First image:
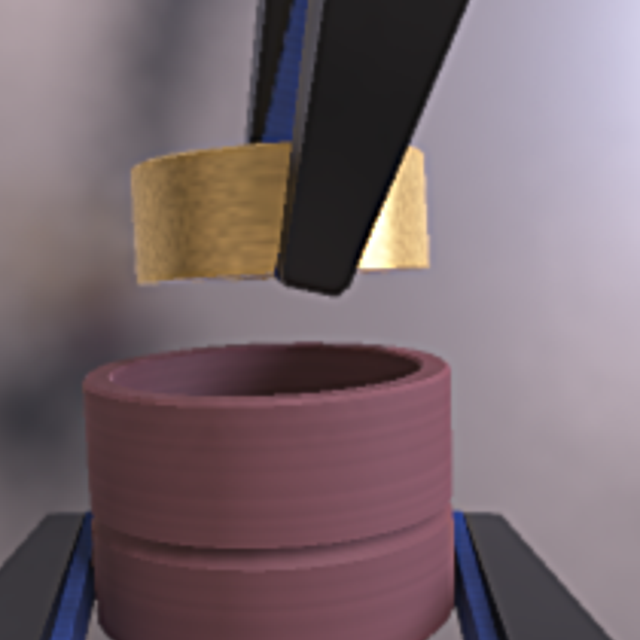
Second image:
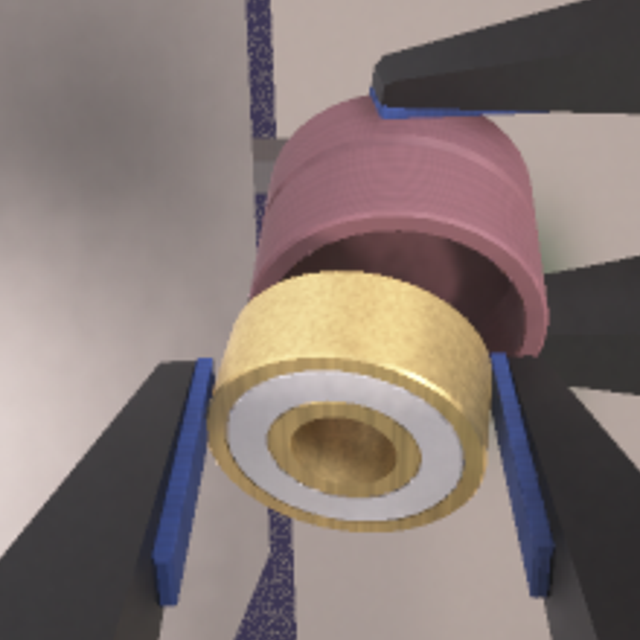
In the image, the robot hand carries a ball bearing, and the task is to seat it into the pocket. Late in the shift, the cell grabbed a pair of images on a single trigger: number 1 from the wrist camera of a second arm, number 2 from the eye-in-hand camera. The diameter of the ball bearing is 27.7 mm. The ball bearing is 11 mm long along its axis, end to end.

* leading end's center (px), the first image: (283, 276)
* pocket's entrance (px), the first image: (266, 366)
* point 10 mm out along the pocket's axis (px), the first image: (262, 258)
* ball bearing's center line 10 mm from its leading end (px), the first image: (277, 170)
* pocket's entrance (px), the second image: (397, 327)
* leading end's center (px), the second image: (359, 367)
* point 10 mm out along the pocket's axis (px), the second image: (395, 397)
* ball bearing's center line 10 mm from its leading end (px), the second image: (344, 445)
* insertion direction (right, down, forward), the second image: [0.03, -0.62, 0.78]
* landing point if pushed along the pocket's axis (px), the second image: (362, 311)
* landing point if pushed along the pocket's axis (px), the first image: (286, 359)
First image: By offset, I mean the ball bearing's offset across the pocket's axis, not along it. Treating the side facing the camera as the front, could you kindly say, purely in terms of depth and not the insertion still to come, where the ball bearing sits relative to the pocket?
Behind it
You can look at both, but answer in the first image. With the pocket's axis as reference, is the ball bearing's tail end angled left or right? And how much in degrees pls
left, 1°
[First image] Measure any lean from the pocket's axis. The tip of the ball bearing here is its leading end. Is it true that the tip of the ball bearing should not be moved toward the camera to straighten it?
Yes
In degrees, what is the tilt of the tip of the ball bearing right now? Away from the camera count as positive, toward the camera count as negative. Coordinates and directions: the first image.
-6°
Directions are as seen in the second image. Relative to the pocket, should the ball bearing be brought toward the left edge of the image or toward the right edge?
It should be brought toward the right edge.
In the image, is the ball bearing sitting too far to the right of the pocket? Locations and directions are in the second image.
No
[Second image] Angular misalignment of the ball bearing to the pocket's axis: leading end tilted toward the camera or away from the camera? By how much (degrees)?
0°
